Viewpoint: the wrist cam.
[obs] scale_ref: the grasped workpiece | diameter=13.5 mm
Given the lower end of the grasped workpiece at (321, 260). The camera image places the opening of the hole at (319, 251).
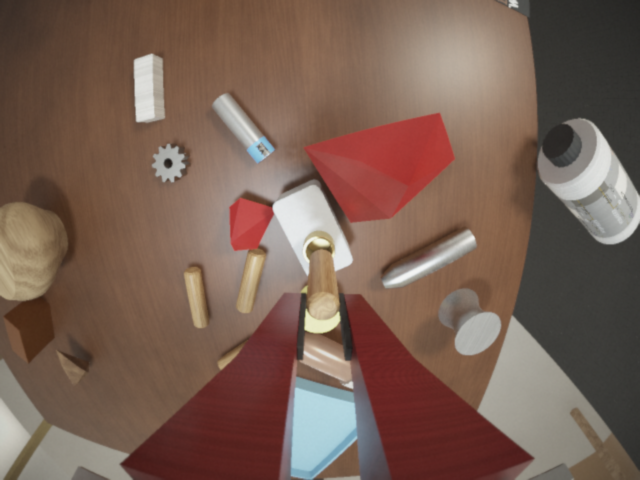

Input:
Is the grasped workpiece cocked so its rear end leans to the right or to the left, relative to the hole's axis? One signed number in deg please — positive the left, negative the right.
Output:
0

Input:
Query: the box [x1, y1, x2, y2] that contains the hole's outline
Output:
[305, 239, 332, 263]

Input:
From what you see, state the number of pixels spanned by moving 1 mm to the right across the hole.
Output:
1.7

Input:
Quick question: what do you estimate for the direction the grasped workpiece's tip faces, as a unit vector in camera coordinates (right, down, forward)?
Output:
[-0.01, -0.32, 0.95]

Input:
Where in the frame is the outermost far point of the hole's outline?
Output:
(319, 263)

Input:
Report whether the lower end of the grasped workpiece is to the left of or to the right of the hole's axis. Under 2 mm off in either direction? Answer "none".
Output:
none

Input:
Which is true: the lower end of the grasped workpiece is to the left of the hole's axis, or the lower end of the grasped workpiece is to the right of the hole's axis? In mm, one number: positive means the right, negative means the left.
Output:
1.2

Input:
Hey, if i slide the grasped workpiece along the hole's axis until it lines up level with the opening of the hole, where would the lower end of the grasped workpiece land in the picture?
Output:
(321, 252)

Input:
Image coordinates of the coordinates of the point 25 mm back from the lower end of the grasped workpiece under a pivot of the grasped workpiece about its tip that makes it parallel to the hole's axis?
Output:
(322, 281)

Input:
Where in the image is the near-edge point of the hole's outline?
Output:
(318, 239)

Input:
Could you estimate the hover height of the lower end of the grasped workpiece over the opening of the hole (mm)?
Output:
11.6 mm

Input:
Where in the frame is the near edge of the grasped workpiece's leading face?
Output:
(321, 251)
